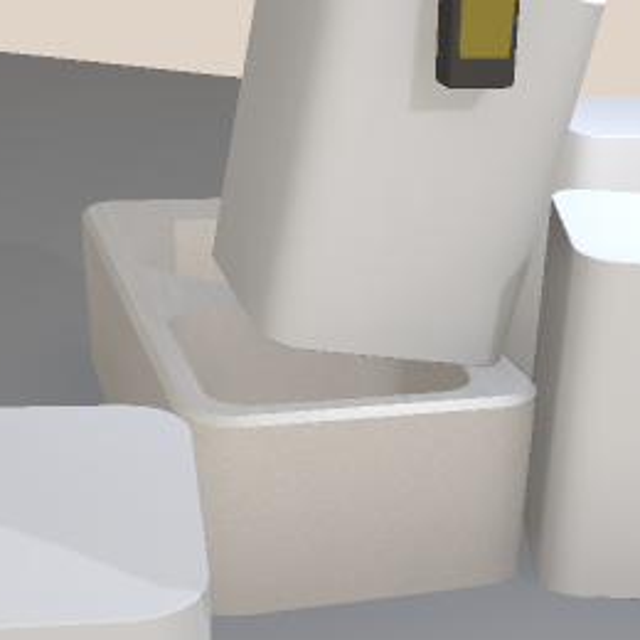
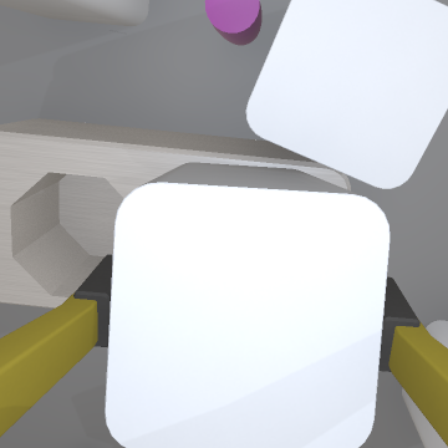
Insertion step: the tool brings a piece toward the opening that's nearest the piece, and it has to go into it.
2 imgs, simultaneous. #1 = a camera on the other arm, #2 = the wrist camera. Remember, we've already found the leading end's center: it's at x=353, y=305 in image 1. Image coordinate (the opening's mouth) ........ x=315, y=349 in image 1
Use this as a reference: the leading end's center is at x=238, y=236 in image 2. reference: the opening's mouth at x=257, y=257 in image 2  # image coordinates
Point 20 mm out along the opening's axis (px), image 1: x=317, y=256
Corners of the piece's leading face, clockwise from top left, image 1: x=204, y=244, x=424, y=272, x=512, y=370, x=265, y=346
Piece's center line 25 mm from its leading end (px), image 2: x=240, y=254
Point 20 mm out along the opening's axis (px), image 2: x=257, y=282
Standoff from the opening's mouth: 6.2 mm
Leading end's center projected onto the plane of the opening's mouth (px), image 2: x=239, y=230
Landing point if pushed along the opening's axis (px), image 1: x=353, y=332
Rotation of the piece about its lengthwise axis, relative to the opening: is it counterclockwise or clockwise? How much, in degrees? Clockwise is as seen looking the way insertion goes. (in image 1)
1° counterclockwise
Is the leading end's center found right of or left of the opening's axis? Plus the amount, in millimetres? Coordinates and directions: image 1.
8.1 mm right
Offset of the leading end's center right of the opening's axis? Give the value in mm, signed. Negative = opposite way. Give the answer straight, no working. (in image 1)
8.1
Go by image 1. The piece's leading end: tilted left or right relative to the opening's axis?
Left
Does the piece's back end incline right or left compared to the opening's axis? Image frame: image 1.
Right
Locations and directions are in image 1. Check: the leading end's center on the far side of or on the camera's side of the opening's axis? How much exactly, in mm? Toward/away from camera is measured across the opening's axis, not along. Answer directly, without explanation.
11.4 mm to the far side
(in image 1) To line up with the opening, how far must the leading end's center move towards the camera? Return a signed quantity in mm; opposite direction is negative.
11.4
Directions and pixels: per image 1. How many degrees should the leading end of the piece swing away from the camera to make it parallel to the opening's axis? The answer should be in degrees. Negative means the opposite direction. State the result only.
-1
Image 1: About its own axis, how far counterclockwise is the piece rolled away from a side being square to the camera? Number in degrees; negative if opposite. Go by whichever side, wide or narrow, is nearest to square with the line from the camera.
22
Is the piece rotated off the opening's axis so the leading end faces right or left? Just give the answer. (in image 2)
Left
